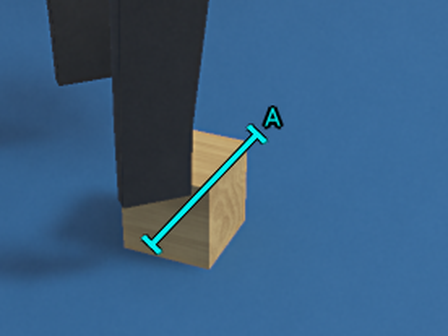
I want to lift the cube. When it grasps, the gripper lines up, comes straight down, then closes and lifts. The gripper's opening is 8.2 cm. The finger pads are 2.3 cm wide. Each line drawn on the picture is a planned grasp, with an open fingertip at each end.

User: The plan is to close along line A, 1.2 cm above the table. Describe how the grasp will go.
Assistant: It's held firmly, and lifts cleanly.
